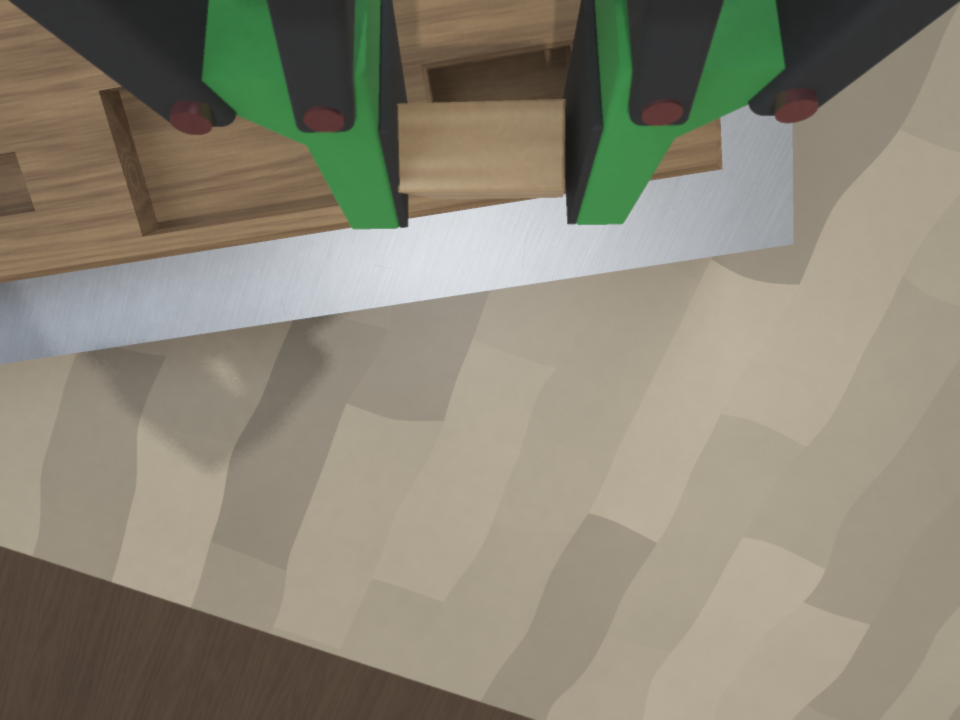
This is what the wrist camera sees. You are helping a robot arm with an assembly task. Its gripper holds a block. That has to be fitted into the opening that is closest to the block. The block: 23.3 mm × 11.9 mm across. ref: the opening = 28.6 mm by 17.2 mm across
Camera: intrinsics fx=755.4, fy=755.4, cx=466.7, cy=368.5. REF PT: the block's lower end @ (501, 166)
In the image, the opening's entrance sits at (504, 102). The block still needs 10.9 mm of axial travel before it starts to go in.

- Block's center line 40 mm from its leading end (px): (480, 147)
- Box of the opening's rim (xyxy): [426, 44, 580, 158]
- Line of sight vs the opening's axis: 3 degrees
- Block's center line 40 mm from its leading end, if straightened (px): (513, 191)
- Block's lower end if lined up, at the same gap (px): (506, 103)
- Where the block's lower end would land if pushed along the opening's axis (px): (499, 161)
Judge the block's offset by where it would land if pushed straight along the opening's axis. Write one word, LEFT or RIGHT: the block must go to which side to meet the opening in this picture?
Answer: RIGHT
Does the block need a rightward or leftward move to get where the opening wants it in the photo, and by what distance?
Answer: Rightward, 1 mm
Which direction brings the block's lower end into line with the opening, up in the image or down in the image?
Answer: Up
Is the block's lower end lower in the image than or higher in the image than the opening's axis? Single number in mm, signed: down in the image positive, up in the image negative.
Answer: +11
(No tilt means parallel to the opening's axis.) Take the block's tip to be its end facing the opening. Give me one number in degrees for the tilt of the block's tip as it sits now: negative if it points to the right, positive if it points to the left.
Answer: -7°
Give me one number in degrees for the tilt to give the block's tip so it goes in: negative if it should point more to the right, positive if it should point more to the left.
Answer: +7°
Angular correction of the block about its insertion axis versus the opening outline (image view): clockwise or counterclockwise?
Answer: counterclockwise
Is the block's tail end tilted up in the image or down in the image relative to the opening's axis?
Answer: Up
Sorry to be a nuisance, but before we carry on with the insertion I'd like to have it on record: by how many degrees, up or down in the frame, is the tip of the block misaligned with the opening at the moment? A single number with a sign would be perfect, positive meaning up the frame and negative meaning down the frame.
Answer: -9°
